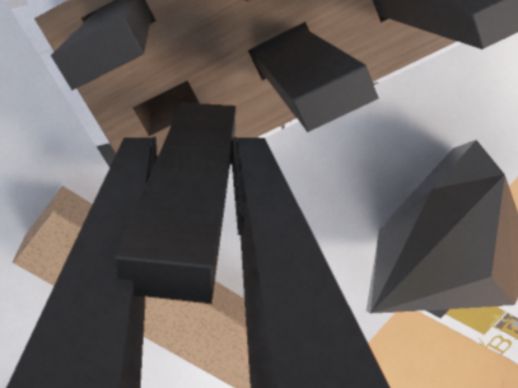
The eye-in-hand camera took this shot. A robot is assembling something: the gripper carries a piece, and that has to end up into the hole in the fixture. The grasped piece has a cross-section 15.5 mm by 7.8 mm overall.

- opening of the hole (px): x=168, y=108
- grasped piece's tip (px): x=208, y=116
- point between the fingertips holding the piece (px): x=194, y=146
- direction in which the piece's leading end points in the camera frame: [0.14, -0.37, 0.92]
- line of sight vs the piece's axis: 25°
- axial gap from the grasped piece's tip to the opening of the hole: 5 mm
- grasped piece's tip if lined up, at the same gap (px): x=168, y=114
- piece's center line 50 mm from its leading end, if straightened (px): x=231, y=209

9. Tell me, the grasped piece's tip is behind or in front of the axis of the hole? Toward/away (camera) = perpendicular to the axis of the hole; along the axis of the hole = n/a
behind

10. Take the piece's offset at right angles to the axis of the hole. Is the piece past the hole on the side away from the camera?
Yes

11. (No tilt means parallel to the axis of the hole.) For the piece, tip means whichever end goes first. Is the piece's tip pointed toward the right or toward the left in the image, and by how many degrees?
Toward the right, 12°

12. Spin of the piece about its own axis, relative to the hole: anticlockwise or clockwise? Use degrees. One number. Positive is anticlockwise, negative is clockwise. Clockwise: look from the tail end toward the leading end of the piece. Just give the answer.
-27

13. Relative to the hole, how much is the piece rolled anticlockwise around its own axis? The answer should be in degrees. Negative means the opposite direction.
-27

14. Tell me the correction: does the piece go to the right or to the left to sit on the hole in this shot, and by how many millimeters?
To the left, 11 millimeters

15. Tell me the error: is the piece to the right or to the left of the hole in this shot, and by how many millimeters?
To the right, 11 millimeters

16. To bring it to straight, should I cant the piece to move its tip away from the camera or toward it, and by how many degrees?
Tip away from the camera, 3°
